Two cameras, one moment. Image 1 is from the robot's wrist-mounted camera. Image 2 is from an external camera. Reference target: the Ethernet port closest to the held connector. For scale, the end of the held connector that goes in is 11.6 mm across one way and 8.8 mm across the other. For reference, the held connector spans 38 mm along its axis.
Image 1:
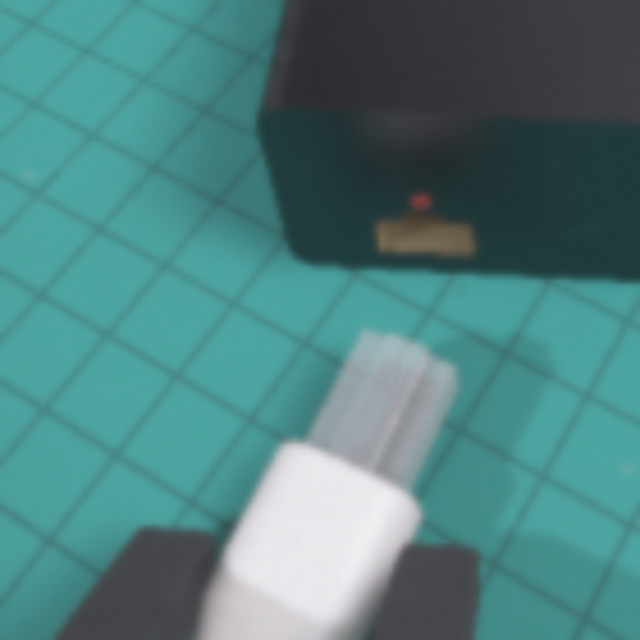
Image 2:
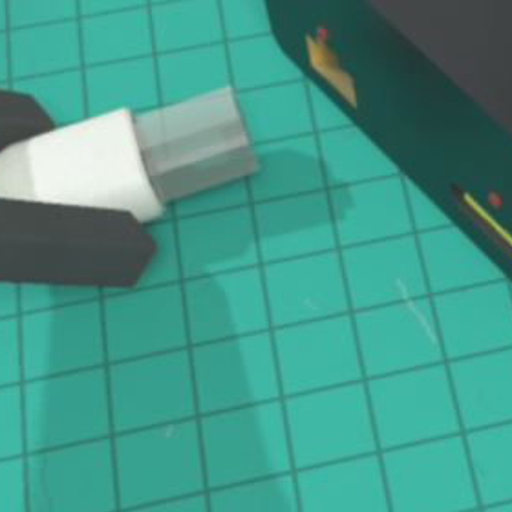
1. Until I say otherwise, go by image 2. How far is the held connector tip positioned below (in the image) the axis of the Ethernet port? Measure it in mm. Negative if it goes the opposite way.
0.7
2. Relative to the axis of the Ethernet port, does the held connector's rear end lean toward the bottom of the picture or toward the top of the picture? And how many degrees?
Up, 12°
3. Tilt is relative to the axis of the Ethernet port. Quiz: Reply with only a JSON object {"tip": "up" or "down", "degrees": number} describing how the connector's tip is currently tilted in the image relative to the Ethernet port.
{"tip": "down", "degrees": 12}
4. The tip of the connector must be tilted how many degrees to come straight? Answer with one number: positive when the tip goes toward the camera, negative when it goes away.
-17°
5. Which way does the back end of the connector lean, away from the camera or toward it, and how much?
Away from the camera, 17 degrees.
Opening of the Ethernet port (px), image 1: [425, 237]
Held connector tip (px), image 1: [412, 356]
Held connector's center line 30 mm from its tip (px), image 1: [287, 612]
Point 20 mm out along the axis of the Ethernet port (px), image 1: [407, 390]
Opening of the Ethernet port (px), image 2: [331, 71]
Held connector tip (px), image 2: [246, 127]
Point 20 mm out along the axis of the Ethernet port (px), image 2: [218, 138]
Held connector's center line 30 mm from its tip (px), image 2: [46, 194]
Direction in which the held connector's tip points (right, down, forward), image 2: [0.93, -0.33, 0.15]
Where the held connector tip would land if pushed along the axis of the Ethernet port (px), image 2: [332, 76]
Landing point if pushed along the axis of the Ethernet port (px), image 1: [425, 242]
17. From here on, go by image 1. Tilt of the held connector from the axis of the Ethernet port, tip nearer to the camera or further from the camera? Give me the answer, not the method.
Nearer
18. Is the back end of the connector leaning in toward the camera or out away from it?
away
